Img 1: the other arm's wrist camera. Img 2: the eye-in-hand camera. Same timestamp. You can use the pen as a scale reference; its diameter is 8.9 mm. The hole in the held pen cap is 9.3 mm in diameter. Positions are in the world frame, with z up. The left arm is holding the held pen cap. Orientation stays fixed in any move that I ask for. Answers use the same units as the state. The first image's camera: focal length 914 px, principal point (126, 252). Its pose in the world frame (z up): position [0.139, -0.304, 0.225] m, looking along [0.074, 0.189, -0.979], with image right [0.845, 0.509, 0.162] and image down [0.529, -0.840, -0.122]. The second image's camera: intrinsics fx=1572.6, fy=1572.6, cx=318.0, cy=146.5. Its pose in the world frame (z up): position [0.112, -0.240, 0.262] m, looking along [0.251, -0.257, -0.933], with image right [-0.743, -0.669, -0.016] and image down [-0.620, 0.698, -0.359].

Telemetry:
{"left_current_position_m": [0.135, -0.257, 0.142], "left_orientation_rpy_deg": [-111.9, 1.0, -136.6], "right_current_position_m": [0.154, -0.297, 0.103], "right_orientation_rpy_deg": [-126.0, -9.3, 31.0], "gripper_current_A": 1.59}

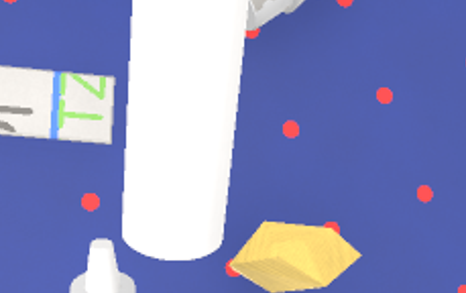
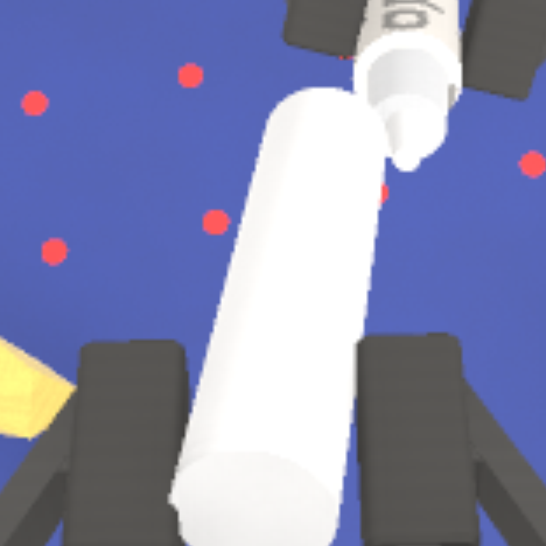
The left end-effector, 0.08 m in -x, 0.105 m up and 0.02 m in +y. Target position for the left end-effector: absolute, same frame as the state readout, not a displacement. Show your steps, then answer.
Now at [0.135, -0.257, 0.142]
Move by [-0.080, 0.020, 0.105]
x: 0.135 - 0.080 = 0.055
y: -0.257 + 0.020 = -0.237
z: 0.142 + 0.105 = 0.247
Final answer: [0.055, -0.237, 0.247]
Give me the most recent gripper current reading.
1.59 A
